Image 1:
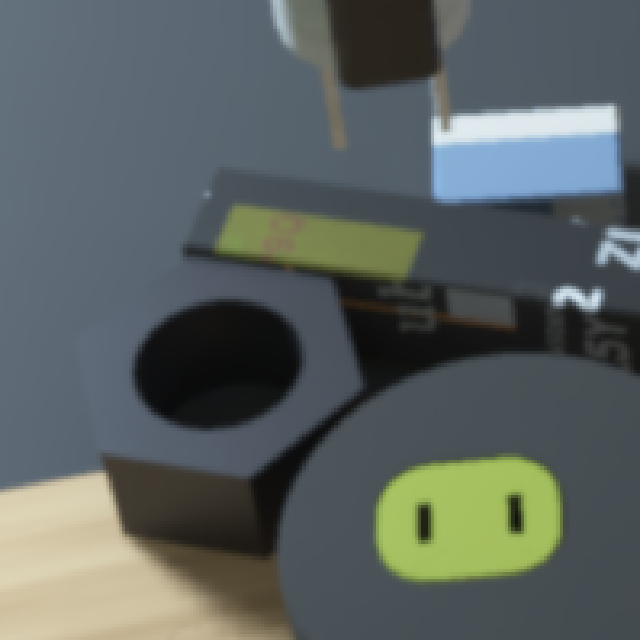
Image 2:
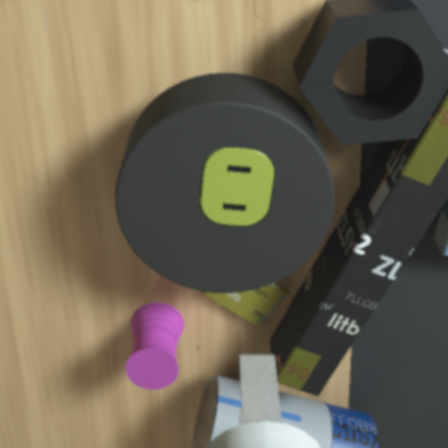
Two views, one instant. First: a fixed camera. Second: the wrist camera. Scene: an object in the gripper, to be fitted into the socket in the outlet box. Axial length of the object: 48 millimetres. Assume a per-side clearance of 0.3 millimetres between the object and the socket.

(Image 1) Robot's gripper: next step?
Roll the object 6° clockwise, as seen from its tail end. Move the object 2.8 mm right and 1.5 mm toward the camera. Then guide it straight in.
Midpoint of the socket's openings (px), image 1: [470, 518]
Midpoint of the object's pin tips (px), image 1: [390, 124]
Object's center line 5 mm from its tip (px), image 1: [386, 95]
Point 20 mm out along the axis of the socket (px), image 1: [457, 430]
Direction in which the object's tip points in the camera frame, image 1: [-0.03, 0.66, 0.75]
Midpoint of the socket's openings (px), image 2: [236, 188]
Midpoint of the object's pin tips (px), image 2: [256, 383]
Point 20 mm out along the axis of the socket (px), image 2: [238, 225]
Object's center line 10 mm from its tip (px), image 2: [259, 426]
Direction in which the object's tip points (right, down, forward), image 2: [0.00, -0.40, 0.92]
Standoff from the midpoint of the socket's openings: 79.3 mm
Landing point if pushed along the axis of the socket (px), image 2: [242, 180]
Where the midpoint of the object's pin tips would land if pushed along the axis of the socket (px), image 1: [449, 512]
